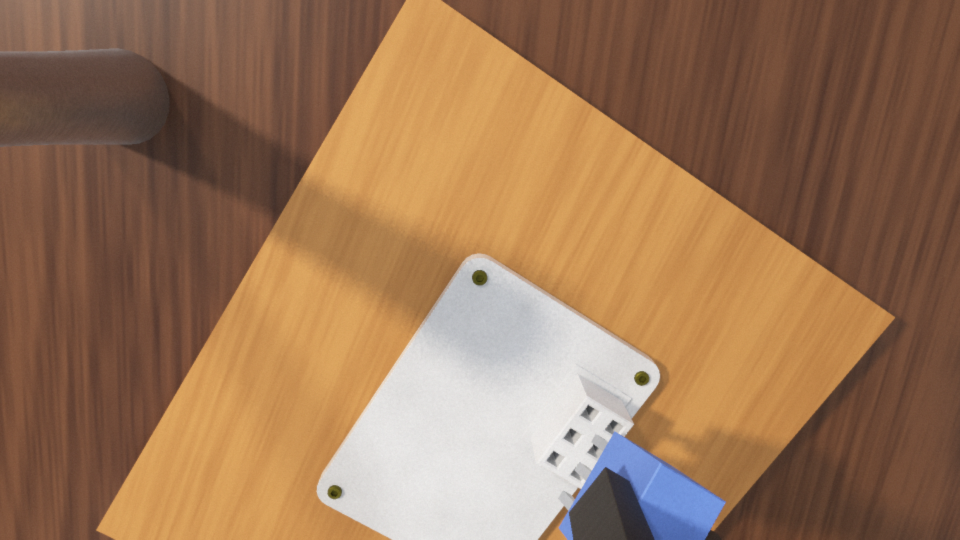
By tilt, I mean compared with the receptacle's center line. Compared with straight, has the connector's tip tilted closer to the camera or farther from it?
Farther from the camera.
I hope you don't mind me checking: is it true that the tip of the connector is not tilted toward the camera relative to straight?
Yes
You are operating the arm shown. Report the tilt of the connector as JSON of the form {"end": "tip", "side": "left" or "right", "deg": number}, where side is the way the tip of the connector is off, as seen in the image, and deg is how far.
{"end": "tip", "side": "left", "deg": 14}
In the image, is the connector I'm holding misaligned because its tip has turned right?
No
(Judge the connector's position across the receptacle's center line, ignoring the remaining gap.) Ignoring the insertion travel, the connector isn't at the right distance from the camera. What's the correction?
Bring it closer to the camera.
